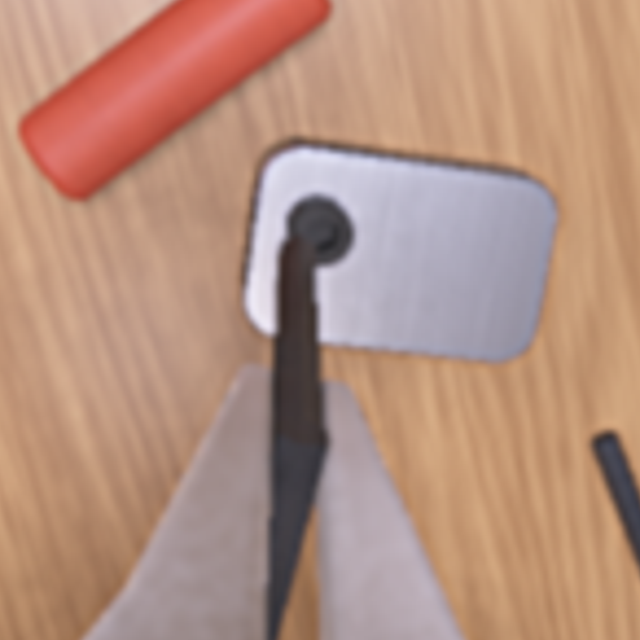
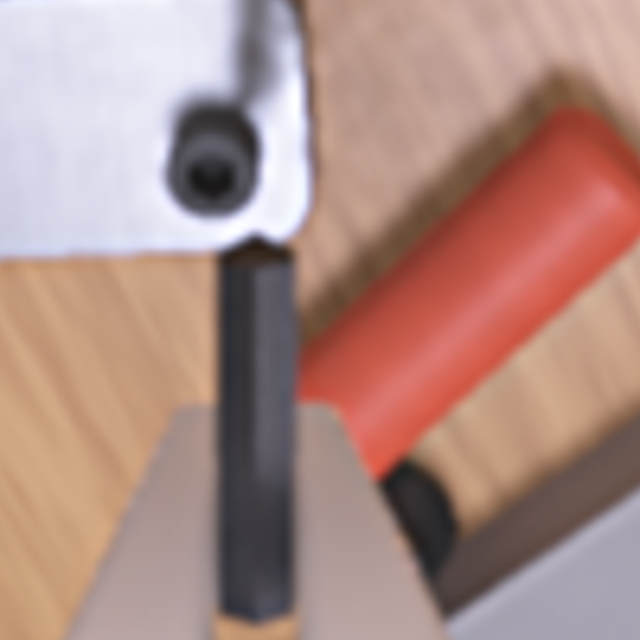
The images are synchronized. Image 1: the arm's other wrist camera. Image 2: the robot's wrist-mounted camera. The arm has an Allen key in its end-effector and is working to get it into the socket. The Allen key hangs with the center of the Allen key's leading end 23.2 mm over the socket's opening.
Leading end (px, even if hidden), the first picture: (295, 252)
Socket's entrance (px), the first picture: (322, 235)
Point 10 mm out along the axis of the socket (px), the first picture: (327, 245)
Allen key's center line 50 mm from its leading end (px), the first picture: (296, 361)
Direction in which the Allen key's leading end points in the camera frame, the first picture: [0.00, -0.39, 0.92]
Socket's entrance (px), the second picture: (211, 178)
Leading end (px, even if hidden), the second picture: (256, 256)
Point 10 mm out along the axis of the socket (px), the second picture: (205, 209)
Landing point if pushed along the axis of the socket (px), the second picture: (266, 179)
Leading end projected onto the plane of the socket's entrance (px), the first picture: (285, 228)

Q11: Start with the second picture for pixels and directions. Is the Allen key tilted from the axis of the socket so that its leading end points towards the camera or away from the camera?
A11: Away

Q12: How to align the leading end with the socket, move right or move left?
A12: Left

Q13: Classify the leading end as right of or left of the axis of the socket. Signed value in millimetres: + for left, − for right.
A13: -7.3

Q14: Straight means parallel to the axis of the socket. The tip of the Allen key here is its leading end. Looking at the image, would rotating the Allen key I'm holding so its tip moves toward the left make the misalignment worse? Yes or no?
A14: Yes

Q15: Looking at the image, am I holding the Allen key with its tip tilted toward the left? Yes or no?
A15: Yes
